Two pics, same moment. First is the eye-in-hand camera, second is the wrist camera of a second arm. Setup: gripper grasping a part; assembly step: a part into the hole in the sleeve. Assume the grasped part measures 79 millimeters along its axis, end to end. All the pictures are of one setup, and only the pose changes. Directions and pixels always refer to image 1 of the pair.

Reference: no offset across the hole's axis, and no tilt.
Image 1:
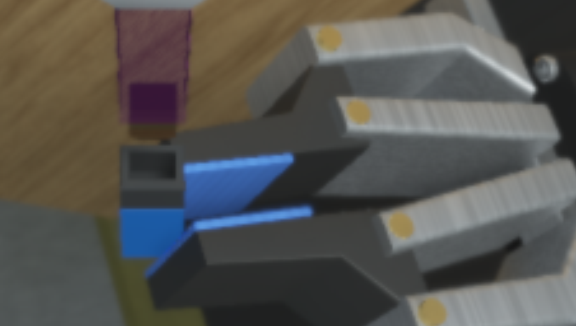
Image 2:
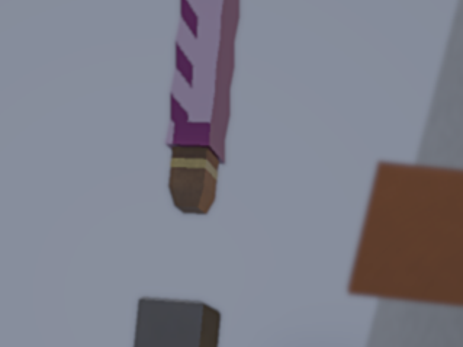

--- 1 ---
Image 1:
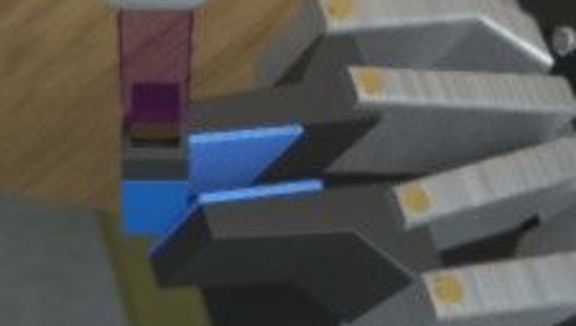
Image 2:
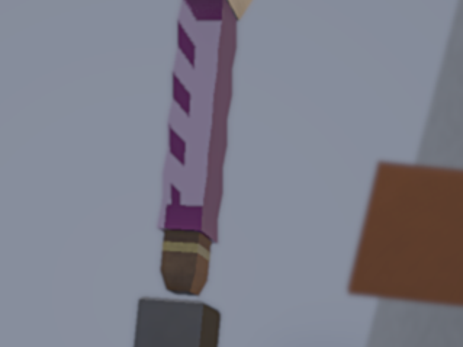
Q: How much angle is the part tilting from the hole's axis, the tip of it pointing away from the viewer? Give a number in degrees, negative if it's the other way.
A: 0

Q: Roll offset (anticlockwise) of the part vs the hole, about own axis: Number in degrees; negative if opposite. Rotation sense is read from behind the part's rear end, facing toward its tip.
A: 0

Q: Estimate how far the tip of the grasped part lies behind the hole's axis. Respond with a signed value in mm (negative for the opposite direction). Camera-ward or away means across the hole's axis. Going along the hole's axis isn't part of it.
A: 0
